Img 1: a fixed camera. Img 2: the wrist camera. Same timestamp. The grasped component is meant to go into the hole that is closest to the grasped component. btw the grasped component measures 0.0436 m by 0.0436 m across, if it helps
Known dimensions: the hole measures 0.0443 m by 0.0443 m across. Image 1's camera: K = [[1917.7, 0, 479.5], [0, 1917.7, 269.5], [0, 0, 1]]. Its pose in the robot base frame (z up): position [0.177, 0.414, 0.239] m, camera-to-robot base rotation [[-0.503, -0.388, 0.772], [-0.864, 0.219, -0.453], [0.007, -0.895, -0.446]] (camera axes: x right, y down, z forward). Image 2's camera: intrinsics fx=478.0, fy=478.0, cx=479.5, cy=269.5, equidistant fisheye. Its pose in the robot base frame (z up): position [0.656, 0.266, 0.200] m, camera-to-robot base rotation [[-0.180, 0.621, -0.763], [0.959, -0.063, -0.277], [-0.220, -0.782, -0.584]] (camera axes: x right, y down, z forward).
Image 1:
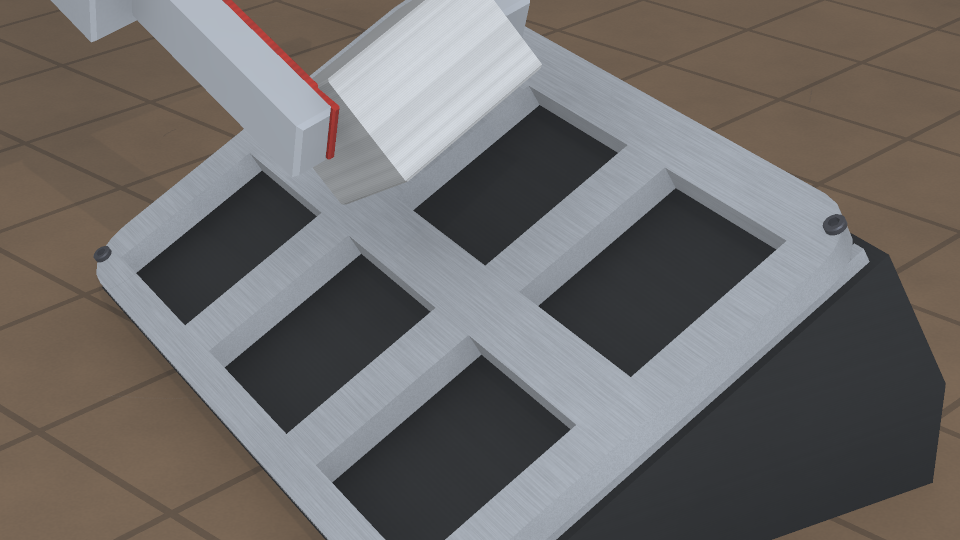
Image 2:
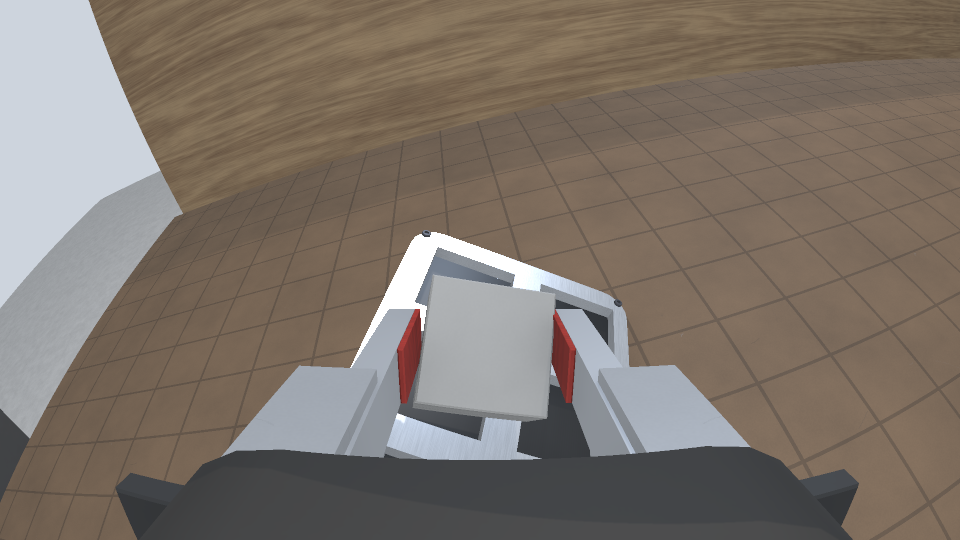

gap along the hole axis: 20 mm
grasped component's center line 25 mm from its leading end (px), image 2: (487,347)
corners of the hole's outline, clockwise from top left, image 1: (394,196), (528,85), (627,145), (485,265)
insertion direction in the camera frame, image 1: [0.43, 0.67, 0.61]
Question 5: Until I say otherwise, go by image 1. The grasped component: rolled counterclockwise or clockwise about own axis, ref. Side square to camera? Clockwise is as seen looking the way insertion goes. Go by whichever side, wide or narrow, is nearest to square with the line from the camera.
counterclockwise
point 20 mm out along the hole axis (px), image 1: (472,112)
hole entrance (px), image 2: (440,379)
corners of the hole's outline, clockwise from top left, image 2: (405,324), (498,357), (480,440), (372,404)
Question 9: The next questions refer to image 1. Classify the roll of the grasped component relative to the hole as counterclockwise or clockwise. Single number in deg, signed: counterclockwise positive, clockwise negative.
+11
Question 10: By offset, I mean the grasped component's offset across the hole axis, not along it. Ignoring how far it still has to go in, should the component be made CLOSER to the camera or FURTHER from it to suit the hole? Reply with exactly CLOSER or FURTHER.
FURTHER
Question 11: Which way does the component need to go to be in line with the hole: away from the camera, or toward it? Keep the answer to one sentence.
It needs to go away from the camera.
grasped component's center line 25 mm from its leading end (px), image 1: (374,52)
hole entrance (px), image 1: (507,171)
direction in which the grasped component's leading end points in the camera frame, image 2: [-0.16, 0.34, 0.93]
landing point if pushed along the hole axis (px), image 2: (462,387)
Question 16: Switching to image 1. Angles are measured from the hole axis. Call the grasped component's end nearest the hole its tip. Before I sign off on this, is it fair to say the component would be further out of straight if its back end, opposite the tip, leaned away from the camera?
Yes
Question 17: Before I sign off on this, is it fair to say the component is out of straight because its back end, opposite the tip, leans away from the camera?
Yes
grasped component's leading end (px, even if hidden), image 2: (476,359)
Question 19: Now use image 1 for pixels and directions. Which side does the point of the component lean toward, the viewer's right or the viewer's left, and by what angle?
The viewer's right, 6°
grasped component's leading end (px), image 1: (440,138)
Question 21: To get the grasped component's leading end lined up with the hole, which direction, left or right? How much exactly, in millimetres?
right, 10 mm
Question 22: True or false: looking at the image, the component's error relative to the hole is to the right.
False
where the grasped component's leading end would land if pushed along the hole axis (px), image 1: (477,197)
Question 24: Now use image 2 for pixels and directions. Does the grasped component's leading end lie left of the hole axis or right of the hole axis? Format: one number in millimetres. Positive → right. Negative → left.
+10
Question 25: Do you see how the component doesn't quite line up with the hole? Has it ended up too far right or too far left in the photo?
It's ended up too far right.
